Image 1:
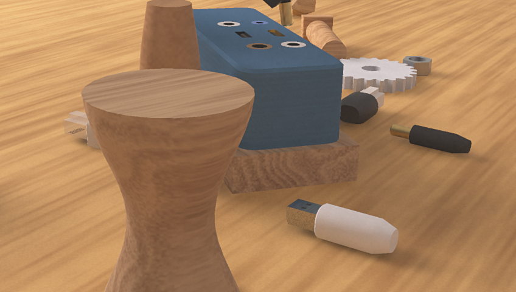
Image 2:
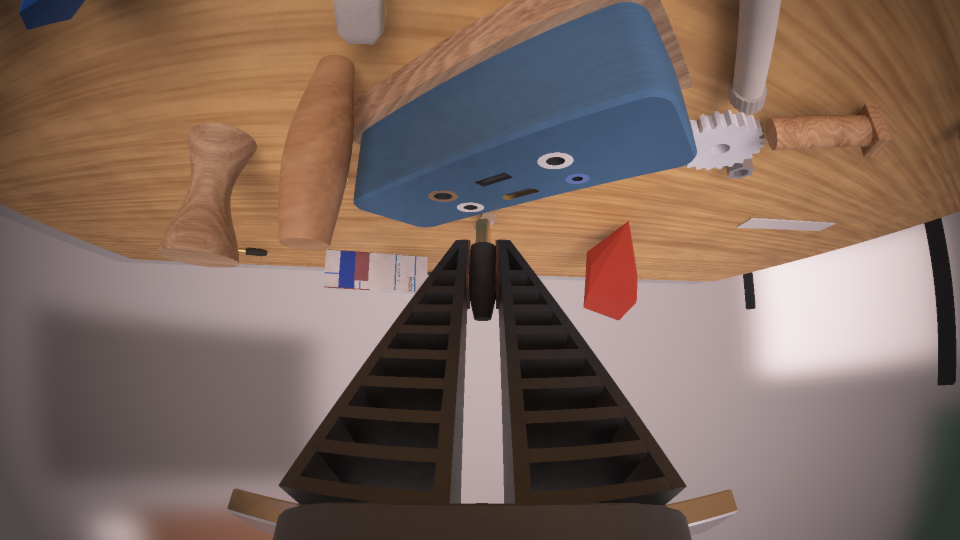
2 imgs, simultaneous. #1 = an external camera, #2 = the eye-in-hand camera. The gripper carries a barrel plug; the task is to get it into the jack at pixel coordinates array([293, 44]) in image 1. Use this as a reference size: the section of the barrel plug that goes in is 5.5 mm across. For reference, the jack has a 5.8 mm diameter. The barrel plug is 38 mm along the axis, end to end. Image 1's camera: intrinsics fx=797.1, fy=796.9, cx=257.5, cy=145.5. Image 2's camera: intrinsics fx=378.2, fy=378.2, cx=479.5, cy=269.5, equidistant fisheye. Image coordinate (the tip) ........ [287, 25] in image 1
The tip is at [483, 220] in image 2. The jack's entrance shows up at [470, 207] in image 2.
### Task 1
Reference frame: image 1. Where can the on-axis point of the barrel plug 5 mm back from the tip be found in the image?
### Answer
[286, 14]
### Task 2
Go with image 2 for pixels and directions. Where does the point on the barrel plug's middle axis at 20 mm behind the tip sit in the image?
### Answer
[483, 270]
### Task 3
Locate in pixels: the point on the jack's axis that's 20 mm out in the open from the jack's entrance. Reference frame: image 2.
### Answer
[470, 256]
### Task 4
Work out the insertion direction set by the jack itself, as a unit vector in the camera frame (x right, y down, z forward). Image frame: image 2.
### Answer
[0.00, -0.98, 0.19]
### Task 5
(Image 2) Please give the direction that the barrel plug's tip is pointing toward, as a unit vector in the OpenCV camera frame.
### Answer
[0.01, -0.94, 0.35]
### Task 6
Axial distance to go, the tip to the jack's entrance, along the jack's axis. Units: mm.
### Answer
6.9 mm
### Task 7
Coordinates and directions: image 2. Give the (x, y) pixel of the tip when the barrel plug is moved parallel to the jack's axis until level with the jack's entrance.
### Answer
[483, 203]
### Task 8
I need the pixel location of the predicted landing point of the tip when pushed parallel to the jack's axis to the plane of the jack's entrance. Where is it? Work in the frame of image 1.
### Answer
[287, 41]
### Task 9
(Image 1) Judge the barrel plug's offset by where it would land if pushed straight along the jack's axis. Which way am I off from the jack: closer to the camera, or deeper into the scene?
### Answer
Deeper into the scene.
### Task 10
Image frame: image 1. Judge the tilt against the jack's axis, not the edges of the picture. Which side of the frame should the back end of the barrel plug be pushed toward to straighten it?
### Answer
Right
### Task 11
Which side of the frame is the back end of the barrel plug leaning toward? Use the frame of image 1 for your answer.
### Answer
Left
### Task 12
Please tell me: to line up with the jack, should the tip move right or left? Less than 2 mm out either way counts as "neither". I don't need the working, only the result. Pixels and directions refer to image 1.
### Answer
right
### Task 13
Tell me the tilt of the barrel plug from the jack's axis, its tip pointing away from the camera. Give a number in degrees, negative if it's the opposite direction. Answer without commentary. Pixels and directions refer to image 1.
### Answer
-3
